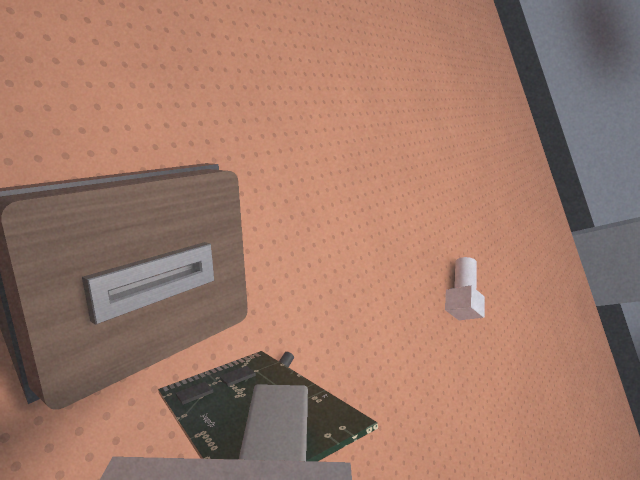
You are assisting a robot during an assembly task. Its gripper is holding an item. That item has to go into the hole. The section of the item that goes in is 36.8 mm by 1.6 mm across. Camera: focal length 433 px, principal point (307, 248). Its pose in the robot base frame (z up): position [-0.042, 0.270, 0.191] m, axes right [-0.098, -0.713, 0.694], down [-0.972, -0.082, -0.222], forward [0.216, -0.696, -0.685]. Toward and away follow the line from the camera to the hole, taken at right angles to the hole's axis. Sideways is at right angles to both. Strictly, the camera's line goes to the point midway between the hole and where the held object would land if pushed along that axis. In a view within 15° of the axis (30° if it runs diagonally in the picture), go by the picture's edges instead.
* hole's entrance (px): (159, 280)
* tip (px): (213, 370)
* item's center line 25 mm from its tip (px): (241, 396)
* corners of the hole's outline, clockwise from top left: (109, 291), (200, 262), (201, 271), (111, 301)
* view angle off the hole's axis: 35°
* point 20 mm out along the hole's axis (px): (190, 292)
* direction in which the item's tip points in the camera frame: [-0.52, -0.06, 0.85]
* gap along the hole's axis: 37.9 mm
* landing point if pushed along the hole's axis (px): (152, 337)

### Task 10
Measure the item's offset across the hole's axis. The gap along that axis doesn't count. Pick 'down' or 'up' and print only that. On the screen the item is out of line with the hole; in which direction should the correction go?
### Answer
up

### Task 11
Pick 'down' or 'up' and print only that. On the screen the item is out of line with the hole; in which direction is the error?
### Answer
down

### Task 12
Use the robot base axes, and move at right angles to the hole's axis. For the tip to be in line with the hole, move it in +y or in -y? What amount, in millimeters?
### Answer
+y, 0.7 mm

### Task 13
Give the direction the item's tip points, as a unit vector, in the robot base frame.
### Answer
[0.29, -0.22, -0.93]

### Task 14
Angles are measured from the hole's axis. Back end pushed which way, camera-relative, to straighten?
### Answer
Away from the camera.

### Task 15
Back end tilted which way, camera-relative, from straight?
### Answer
Toward the camera.

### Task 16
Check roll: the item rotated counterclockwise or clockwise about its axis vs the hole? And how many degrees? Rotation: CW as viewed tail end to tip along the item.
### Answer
counterclockwise, 1°

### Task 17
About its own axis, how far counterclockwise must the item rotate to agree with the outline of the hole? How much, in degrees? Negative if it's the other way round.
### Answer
-1

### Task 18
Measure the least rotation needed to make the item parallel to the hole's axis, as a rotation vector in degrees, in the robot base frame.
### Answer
[19, -5, 7]
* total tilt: 21°
